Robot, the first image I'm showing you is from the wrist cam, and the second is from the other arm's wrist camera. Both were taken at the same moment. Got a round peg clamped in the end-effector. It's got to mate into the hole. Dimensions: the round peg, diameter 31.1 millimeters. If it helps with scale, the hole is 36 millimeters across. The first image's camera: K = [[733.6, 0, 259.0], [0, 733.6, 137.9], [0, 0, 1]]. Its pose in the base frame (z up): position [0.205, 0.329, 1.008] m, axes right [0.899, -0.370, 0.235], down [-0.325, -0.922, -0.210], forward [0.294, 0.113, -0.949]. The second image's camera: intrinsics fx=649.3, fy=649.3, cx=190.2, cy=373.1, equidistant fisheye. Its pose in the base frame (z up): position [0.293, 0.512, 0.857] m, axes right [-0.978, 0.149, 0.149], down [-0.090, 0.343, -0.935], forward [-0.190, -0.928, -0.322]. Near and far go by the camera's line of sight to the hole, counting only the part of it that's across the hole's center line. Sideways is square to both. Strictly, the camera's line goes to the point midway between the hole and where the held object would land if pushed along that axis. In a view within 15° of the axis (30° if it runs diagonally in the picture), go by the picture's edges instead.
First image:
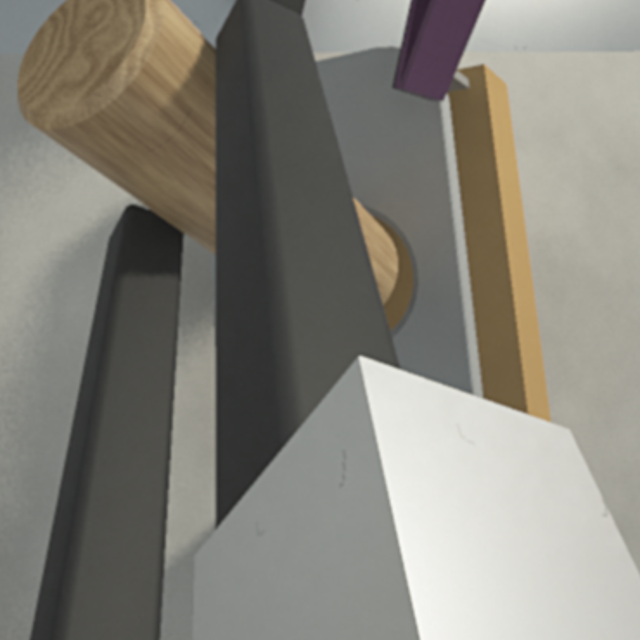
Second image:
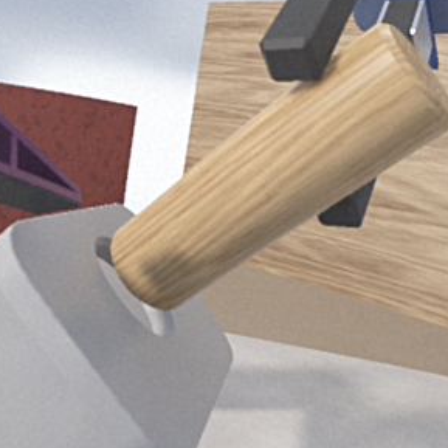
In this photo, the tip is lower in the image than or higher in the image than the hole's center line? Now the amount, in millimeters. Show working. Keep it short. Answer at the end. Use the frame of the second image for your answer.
Tip at (146, 269), hole at (136, 285)
Gap along the axis ≈ 6.2 mm
Pushed straight in, it lands at (131, 280)
Its miss has a component of 6.5 px up in the image
Scale that way ≈ 3.1 px/mm
Offset = 6.5 / 3.1 = 2.1 mm
Answer: 2.1 mm higher
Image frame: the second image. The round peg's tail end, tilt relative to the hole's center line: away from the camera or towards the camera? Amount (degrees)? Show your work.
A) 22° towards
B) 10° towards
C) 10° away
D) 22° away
If it were straight, the round peg would be seen about 74° from end-on
It's seen about 52° from end-on
Its tail end leans 74 - 52 = 22° towards the camera, so its tip points away from the camera
Answer: A
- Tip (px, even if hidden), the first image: (345, 274)
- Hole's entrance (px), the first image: (347, 276)
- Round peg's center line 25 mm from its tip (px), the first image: (302, 236)
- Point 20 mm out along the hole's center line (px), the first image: (315, 277)
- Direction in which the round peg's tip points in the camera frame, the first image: [0.50, 0.50, 0.71]
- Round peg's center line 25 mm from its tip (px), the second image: (200, 229)
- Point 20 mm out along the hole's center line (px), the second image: (185, 249)
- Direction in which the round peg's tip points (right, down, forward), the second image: [-0.67, 0.38, 0.64]
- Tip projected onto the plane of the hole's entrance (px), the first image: (354, 274)
